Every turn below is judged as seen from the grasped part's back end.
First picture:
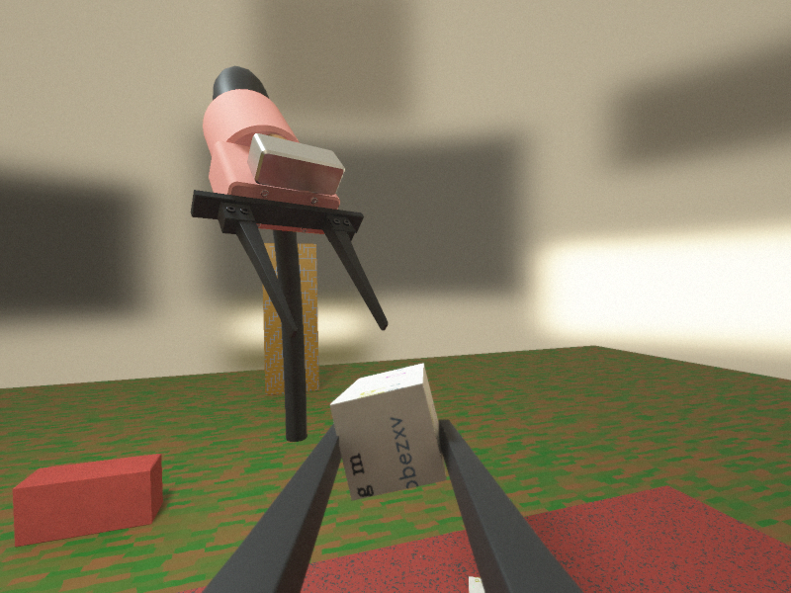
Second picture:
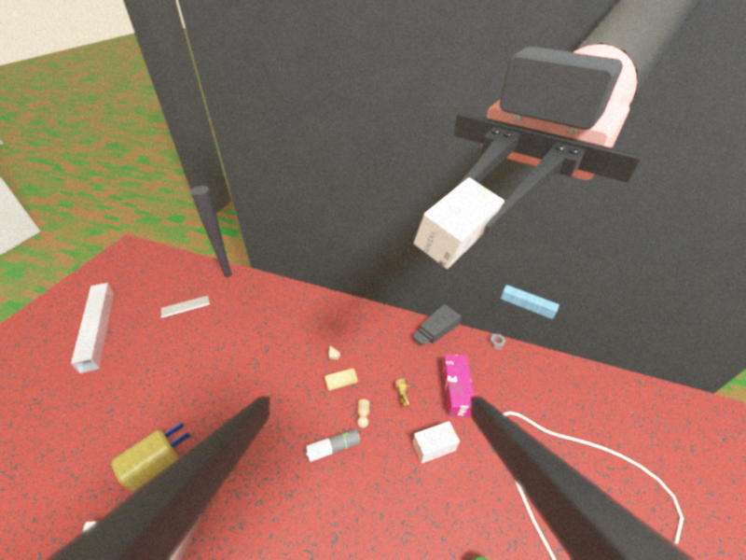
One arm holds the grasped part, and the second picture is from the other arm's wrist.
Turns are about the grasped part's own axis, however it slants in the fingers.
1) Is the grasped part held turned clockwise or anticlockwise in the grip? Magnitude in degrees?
13.9 deg anticlockwise
